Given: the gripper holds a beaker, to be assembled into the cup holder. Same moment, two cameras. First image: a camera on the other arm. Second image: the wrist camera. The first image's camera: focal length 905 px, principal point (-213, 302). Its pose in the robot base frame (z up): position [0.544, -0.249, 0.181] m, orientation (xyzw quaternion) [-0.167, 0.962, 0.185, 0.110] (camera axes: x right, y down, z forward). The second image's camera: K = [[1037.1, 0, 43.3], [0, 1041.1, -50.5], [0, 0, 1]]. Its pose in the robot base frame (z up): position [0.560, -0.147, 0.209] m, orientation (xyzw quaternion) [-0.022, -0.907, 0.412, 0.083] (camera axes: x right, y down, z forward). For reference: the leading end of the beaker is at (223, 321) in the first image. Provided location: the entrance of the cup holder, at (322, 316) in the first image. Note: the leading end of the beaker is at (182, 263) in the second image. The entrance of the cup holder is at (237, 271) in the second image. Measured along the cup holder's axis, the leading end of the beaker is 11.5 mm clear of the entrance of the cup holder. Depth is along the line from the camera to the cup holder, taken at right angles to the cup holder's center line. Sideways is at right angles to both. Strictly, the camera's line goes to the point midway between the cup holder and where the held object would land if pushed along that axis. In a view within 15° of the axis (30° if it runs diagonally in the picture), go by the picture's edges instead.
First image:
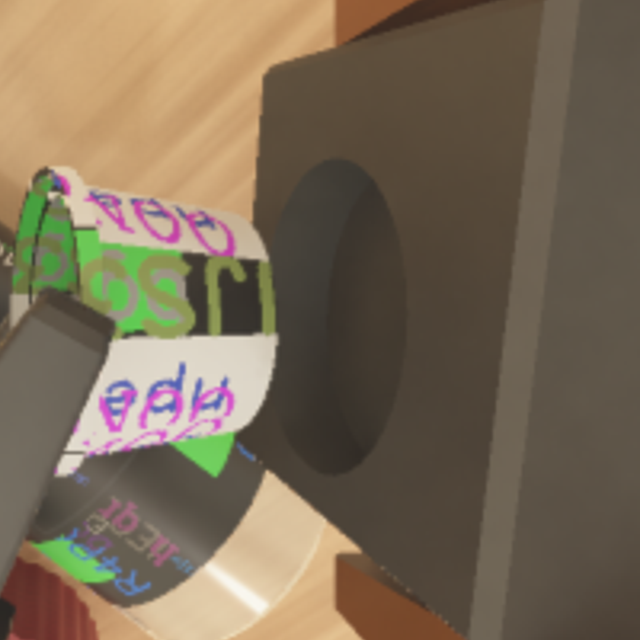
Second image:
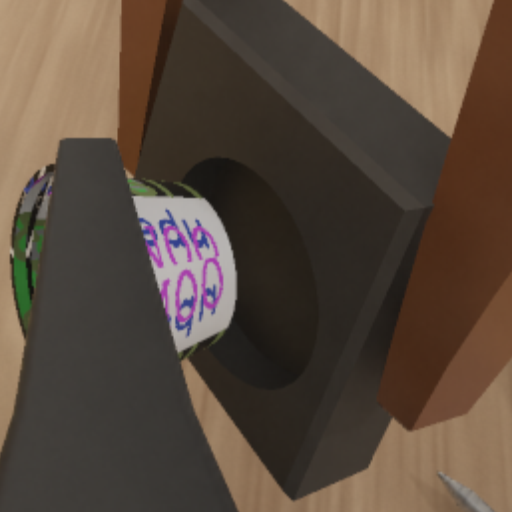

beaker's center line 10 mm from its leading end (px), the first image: (123, 320)
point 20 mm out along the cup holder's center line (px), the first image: (125, 312)
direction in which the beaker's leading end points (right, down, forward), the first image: [1.00, 0.01, -0.05]
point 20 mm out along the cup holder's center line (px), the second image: (123, 304)
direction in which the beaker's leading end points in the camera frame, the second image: [0.85, 0.00, 0.52]
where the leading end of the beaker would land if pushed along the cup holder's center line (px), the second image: (246, 246)
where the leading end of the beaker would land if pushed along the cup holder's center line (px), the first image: (344, 324)
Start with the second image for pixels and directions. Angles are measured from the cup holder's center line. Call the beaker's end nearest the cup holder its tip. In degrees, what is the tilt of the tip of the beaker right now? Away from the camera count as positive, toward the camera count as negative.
+4.1°
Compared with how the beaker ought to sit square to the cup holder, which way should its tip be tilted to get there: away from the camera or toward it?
Toward it
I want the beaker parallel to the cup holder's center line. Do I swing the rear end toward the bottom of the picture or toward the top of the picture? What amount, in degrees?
3.2° down
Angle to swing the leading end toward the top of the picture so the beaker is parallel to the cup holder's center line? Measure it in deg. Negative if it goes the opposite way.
3.2
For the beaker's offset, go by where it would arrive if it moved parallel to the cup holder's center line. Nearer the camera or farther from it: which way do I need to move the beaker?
Farther from it.
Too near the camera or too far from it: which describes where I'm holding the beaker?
Too near the camera.
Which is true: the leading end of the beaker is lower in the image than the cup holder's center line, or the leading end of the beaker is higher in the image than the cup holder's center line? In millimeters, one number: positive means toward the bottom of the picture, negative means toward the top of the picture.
-3.0
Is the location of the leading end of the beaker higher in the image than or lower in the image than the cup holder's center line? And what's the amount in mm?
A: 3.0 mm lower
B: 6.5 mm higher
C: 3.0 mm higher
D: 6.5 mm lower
C
